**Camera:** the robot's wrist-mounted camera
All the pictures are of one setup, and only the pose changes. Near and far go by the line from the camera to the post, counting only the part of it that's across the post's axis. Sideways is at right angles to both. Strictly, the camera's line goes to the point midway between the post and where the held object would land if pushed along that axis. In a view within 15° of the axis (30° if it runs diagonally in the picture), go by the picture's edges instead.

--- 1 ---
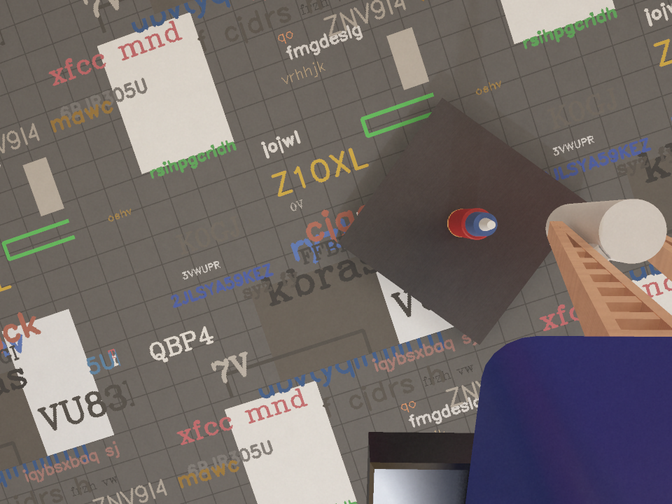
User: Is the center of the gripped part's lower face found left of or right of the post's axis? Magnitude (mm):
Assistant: 9.0 mm right
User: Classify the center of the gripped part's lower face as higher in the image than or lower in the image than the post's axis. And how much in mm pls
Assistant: 0.1 mm higher
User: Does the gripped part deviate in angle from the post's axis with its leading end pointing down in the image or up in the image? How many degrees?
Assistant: 0°
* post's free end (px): (491, 224)
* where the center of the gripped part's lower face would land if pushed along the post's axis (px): (512, 224)

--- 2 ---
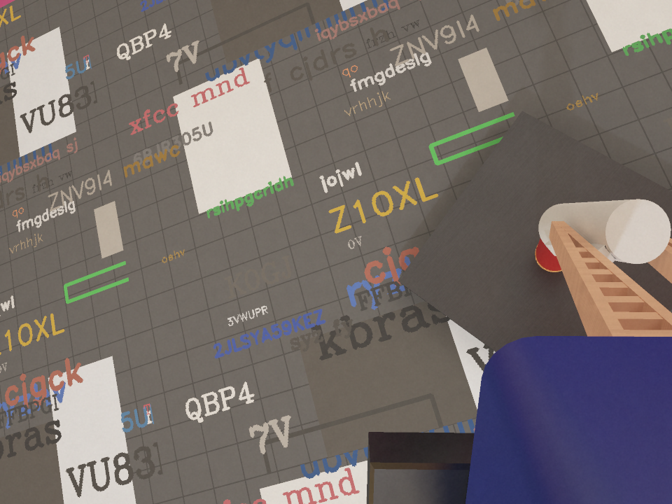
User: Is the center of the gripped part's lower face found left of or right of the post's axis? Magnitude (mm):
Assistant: 1.8 mm left
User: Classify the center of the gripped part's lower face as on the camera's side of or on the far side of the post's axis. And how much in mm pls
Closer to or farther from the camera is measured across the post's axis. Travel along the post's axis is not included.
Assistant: 6.9 mm to the camera's side
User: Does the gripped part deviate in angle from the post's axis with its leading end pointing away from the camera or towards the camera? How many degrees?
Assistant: 6° away
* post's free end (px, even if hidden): (575, 214)
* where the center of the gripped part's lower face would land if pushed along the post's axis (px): (560, 230)

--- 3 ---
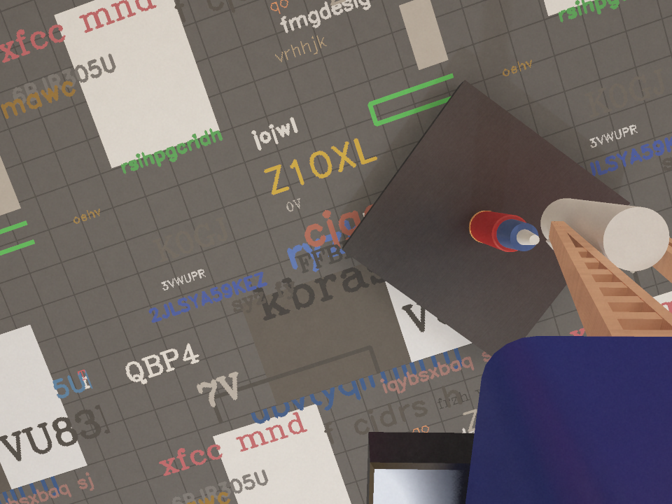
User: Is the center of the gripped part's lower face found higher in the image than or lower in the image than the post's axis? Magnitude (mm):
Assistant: 7.8 mm higher
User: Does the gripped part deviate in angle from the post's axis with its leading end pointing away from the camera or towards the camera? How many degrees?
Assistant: 1° away
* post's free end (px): (534, 239)
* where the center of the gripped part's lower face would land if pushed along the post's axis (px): (538, 218)
